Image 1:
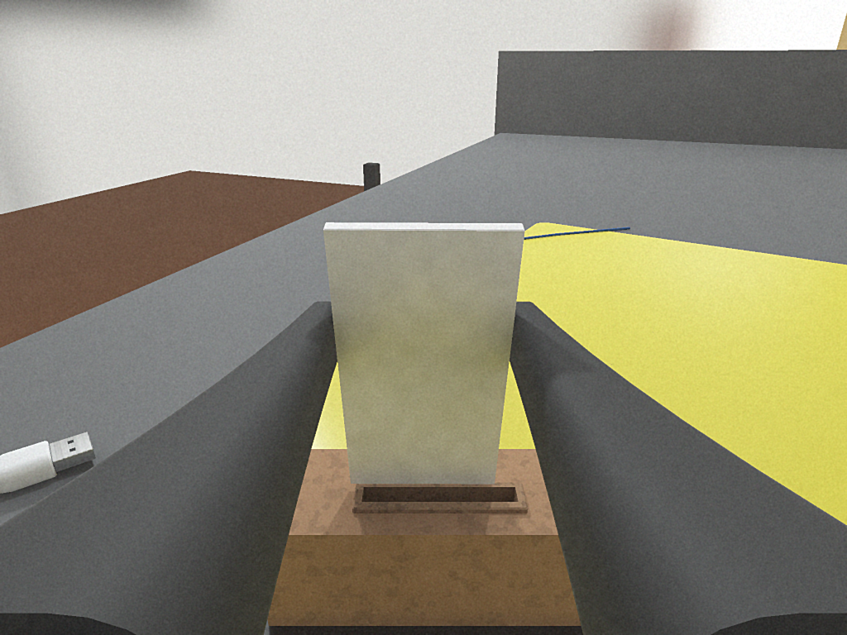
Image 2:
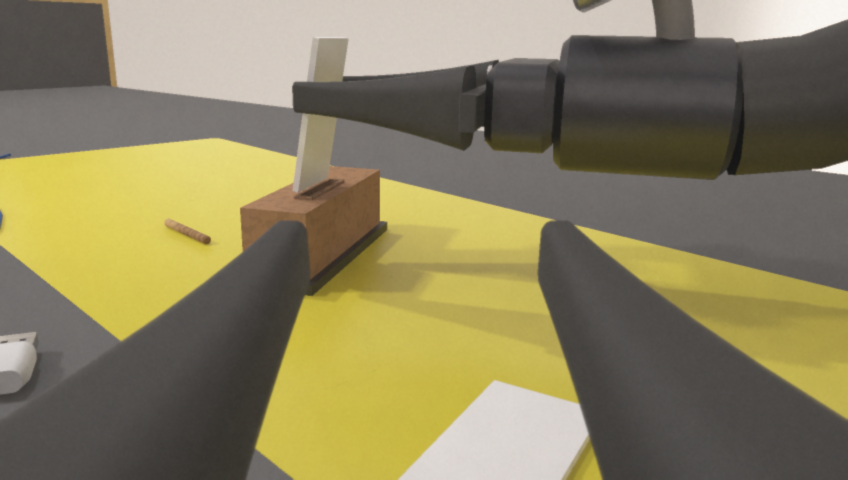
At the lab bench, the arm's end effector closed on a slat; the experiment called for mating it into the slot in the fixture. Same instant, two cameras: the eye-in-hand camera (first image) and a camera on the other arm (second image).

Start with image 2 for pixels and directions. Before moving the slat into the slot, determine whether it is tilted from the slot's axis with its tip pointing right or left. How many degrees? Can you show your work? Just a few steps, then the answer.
Tip at (310, 184)
50 mm back along its center line: (326, 74)
If it were straight, that would be at (307, 72)
The difference has a component of 18.7 px right
At about 2.32 px/mm, that's 18.7 / 2.32 = 8.1 mm
Its top leans asin(8.1 / 50) = 9° that way, so its tip points left
=> left, 9°

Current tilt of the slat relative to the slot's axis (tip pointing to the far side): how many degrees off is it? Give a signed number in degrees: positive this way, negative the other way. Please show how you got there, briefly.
If it were straight, the slat would be seen about 77° from end-on
It's seen about 74° from end-on
Its top leans 77 - 74 = 3° to the near side, so its tip points to the far side
=> 3

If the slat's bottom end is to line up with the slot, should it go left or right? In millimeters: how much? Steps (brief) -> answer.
Tip at (310, 184), slot at (320, 187)
Gap along the axis ≈ 1.8 mm
Pushed straight in, it lands at (311, 188)
Its miss has a component of 9.5 px left
Scale that way ≈ 2.19 px/mm
Offset = 9.5 / 2.19 = 4.3 mm
=> right, 4.3 mm

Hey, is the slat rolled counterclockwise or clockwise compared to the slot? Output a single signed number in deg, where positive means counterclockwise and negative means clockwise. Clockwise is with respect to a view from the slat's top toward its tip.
0

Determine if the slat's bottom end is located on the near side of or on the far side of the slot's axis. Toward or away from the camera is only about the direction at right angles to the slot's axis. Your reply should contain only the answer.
near side

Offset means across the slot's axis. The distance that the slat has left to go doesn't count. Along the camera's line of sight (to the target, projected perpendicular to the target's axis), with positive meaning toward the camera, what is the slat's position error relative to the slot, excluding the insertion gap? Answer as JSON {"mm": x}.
{"mm": 2.5}
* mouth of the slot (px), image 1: (439, 494)
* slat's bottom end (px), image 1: (422, 479)
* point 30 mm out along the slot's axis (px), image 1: (441, 384)
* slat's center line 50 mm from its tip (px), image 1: (423, 303)
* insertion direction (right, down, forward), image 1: [0.00, 0.91, 0.42]
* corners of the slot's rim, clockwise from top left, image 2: (299, 195), (330, 178), (339, 179), (309, 195)
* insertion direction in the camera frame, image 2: [-0.02, 0.96, 0.30]
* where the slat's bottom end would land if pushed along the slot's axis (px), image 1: (422, 485)
